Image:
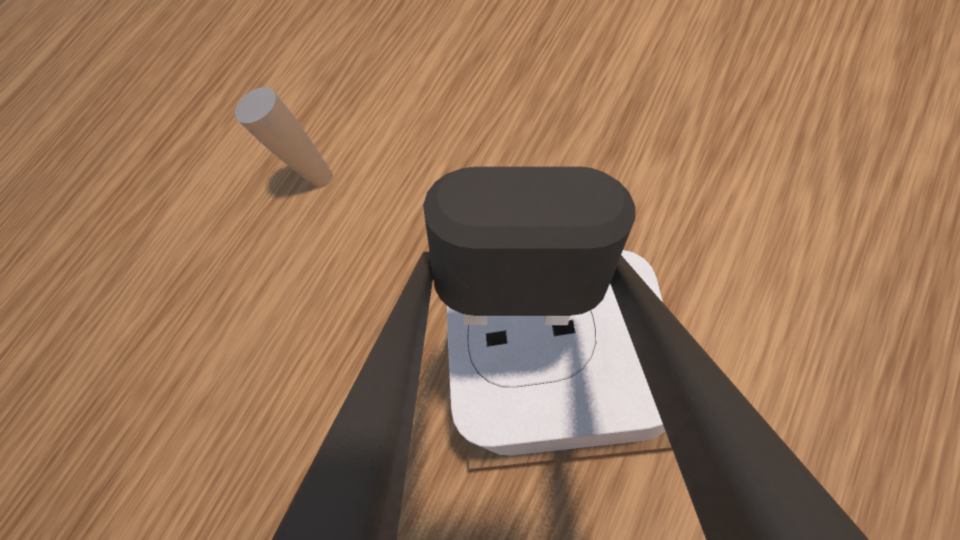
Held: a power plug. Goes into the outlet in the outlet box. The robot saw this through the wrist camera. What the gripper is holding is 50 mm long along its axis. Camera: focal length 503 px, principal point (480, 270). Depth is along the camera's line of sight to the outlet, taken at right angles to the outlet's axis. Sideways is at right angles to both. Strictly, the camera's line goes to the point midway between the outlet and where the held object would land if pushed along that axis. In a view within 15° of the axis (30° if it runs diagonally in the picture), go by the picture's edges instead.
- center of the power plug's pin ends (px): (515, 319)
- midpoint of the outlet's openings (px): (529, 333)
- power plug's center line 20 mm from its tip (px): (520, 279)
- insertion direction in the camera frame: [0.25, 0.42, 0.87]
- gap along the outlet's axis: 24.6 mm
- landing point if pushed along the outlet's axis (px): (530, 344)
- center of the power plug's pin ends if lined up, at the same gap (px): (514, 306)
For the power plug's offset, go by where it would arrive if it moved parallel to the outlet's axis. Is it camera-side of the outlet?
Yes.
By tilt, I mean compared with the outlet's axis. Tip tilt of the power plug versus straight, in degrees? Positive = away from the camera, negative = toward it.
-2°
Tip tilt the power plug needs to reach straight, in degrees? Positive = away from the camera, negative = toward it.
+2°
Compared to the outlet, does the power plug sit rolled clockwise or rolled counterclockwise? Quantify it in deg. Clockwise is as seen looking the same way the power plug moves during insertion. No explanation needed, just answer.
clockwise, 3 degrees
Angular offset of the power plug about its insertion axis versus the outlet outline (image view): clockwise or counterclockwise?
clockwise
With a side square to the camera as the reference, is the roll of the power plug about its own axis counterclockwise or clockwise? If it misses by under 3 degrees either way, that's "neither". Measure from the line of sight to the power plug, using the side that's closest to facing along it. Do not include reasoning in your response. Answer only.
counterclockwise
